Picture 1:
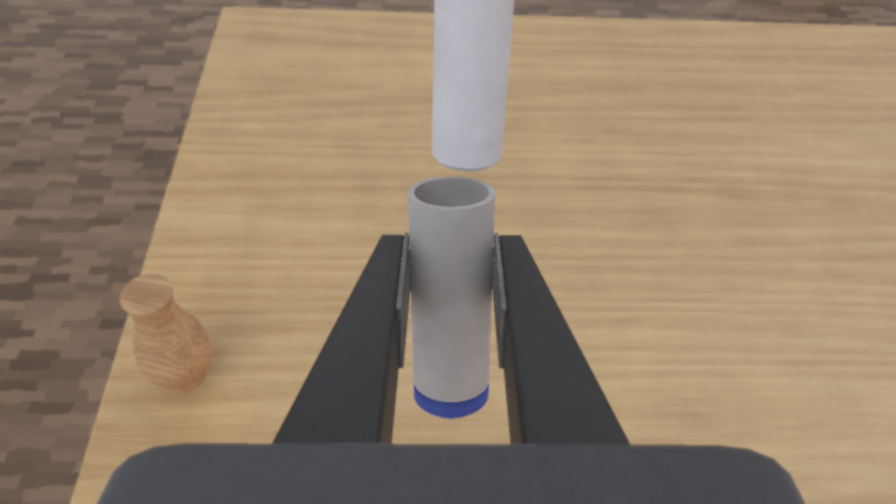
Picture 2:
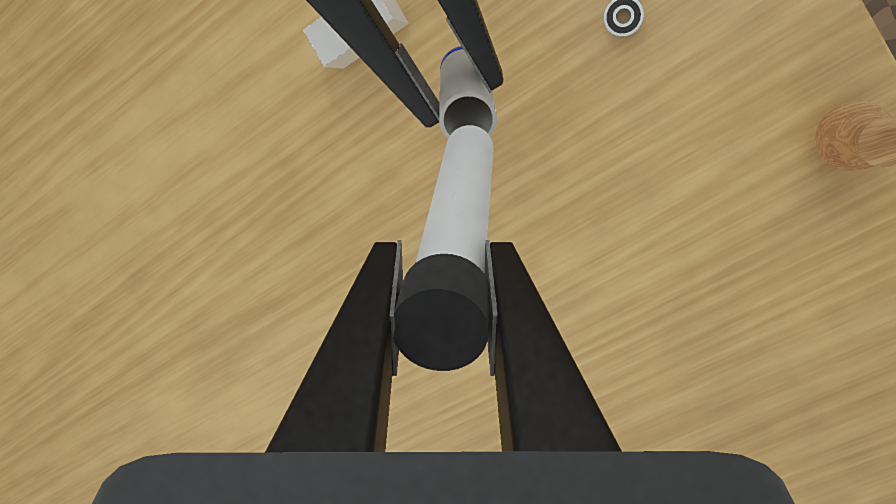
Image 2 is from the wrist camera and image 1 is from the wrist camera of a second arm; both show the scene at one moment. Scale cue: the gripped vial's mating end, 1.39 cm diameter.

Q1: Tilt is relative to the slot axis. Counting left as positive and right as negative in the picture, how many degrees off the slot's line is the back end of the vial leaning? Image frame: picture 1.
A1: -2°
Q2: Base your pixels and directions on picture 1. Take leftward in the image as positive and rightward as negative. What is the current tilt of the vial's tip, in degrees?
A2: 2°
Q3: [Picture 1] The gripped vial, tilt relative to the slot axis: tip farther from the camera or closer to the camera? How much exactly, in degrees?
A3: Farther, 7°
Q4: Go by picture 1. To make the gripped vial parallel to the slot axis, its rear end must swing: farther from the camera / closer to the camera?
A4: Farther
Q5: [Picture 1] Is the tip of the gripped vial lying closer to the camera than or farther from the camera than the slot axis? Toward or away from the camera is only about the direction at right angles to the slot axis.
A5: Farther
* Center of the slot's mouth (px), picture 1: (451, 192)
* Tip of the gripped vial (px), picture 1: (466, 157)
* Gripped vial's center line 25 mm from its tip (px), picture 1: (472, 30)
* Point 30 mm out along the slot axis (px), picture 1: (451, 33)
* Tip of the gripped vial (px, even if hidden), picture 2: (470, 147)
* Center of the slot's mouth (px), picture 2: (468, 120)
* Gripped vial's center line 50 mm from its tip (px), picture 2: (458, 215)
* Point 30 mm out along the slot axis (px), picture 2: (471, 161)
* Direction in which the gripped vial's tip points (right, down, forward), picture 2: [0.08, -0.45, 0.89]
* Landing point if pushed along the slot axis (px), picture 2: (469, 140)
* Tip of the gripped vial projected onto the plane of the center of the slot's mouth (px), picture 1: (466, 181)
